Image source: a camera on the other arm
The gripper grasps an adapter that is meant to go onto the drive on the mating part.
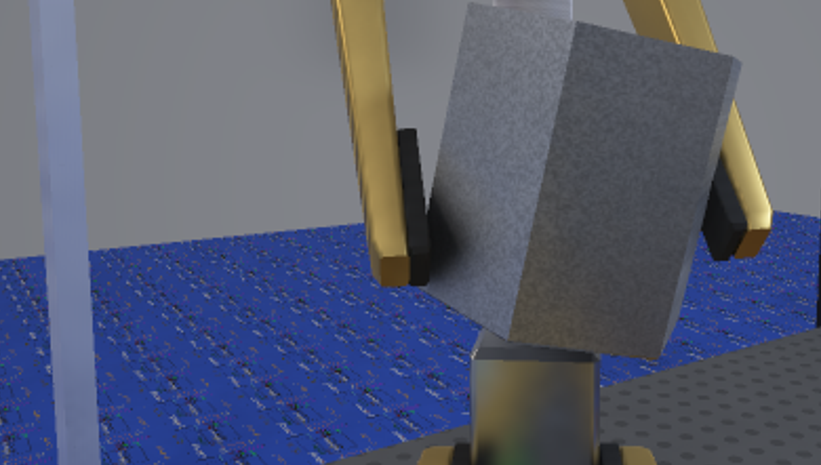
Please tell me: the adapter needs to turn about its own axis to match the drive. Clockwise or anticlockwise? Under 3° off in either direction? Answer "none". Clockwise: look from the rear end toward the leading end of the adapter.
anticlockwise
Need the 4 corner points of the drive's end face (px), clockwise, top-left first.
(493, 313), (592, 316), (590, 350), (478, 346)
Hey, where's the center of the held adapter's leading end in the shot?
(550, 305)
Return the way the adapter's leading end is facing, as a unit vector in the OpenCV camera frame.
[-0.21, 0.97, 0.16]
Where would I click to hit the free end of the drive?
(538, 330)
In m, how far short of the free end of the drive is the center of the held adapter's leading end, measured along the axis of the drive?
0.0028 m
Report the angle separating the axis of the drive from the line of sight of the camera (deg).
72°
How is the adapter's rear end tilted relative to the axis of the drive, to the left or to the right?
right
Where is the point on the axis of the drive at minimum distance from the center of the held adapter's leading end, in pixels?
(538, 304)
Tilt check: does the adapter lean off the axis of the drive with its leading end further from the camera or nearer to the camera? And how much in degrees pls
further, 1°
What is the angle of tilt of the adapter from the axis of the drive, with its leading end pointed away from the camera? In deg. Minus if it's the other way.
+1
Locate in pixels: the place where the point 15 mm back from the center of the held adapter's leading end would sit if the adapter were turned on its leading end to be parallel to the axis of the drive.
(551, 158)
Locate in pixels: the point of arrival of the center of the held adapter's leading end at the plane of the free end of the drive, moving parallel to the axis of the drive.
(550, 331)
